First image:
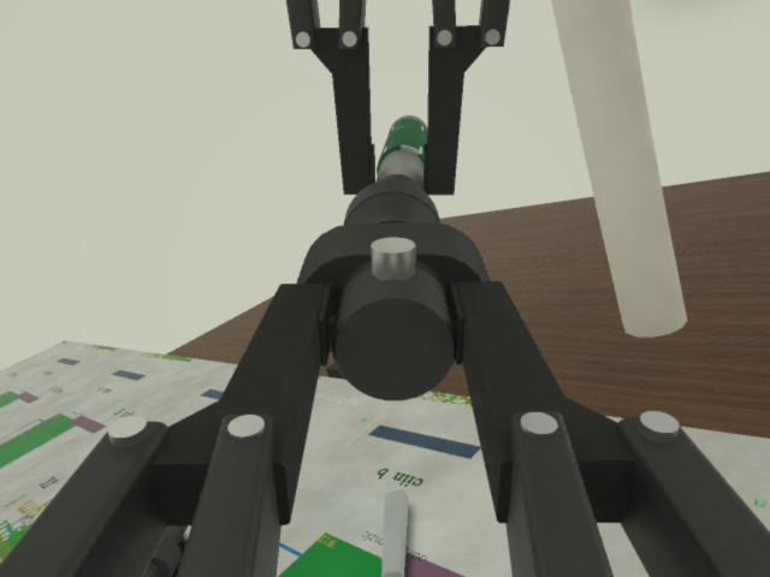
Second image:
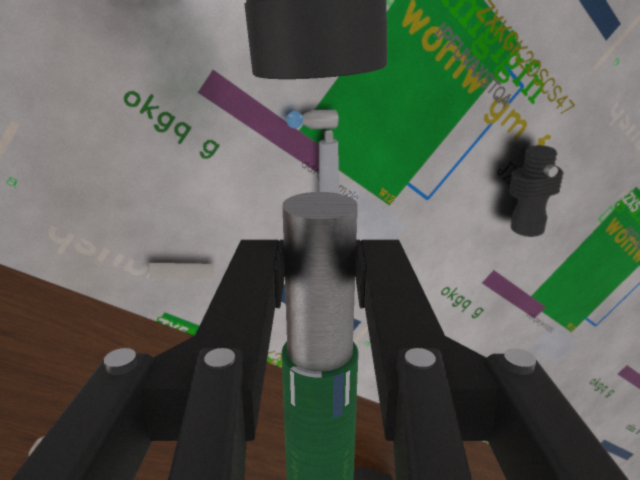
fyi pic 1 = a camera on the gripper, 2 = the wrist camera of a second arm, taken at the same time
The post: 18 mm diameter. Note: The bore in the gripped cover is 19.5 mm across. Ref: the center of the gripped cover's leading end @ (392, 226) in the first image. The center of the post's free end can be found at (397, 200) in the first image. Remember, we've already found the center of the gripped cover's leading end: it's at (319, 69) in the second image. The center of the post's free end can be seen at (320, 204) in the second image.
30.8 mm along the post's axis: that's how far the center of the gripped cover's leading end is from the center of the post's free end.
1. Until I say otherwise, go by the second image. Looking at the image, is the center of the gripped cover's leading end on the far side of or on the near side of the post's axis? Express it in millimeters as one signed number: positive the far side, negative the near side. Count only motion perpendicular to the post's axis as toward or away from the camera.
-0.5
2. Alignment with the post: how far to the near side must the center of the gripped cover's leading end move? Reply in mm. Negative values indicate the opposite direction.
-0.5
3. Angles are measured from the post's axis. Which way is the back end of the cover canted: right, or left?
It's canted left.
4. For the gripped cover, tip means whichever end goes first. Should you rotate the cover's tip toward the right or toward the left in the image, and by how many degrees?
Toward the left, 3.7°
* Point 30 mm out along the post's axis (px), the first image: (391, 227)
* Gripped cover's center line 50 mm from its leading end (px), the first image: (393, 297)
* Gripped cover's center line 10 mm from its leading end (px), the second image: (316, 18)
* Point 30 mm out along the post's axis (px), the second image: (320, 73)
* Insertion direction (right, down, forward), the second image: [0.00, 0.90, 0.43]
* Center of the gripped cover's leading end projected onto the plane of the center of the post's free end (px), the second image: (319, 205)
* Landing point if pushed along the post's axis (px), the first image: (397, 198)
